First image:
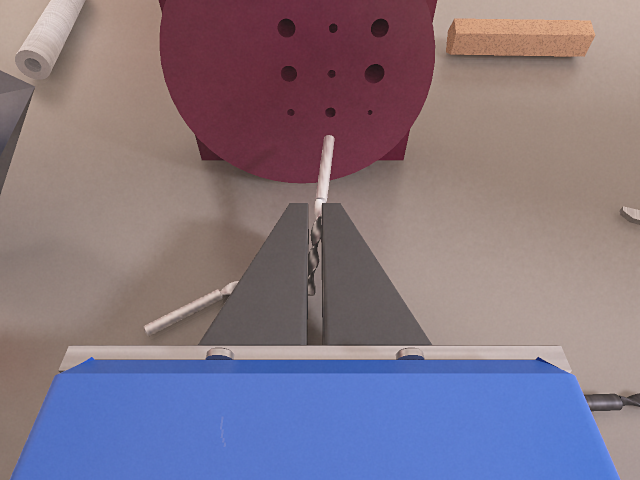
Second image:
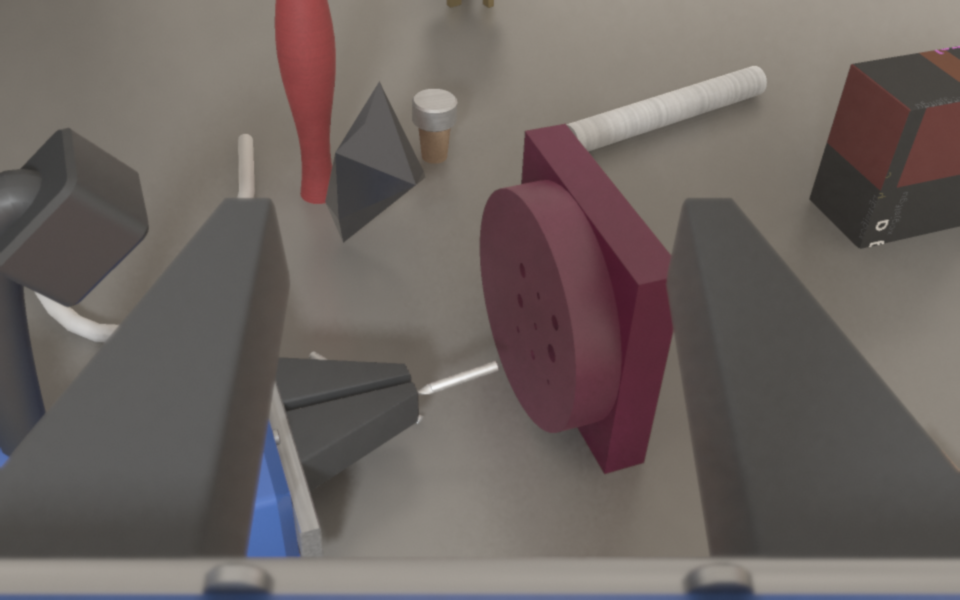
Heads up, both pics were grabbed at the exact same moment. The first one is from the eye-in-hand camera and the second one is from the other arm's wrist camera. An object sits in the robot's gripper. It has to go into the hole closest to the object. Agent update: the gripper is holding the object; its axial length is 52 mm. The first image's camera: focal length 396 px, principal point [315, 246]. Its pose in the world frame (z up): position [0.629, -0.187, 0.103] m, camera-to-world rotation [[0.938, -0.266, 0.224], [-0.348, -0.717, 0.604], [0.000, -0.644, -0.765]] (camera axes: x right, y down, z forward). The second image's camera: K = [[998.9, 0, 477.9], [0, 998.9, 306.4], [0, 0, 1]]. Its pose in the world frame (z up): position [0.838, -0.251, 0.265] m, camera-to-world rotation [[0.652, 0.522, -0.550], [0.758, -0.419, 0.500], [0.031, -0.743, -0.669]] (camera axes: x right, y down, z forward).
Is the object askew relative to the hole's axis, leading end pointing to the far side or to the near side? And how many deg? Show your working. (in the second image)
If it were straight, the object would be seen about 74° from end-on
It's seen about 90° from end-on
Its tail end leans 90 - 74 = 16° to the far side, so its leading end points to the near side
Answer: 16° to the near side

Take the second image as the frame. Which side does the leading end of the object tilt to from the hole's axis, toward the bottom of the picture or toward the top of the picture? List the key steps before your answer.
Leading end at [498, 365]
20 mm back along its center line: [440, 384]
If it were straight, that would be at [440, 379]
The difference has a component of 5.6 px toward the bottom of the picture
At about 3.05 px/mm, that's 5.6 / 3.05 = 1.8 mm
Its tail end leans asin(1.8 / 20) = 5° that way, so its leading end points toward the top of the picture
Answer: Up

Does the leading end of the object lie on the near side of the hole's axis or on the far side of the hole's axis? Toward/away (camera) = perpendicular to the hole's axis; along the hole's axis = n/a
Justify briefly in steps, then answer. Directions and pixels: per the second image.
The second image: leading end at [498, 365], hole at [532, 355]
The first image: leading end at [329, 137], hole at [330, 112]
Let g be the gap along the axis, d the offset away from the second image's camera, and s the offset downward in the second image
s ≈ 0.6 mm
In the second image it looks 11.9 mm out along the axis: 0.95 g + 0.32 d = 11.9
In the first image it looks -0.7 mm across the axis (right is positive): -0.72 d + 0.69 s = -0.7
Solving: g = 12.0 mm, d = 1.5 mm
Answer: Far side
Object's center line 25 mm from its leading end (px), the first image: [320, 206]
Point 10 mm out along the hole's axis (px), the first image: [331, 129]
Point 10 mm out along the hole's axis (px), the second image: [504, 361]
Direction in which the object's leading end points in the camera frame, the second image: [0.95, -0.32, 0.01]
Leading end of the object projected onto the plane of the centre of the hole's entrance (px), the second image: [531, 357]
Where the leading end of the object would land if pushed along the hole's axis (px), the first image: [328, 116]
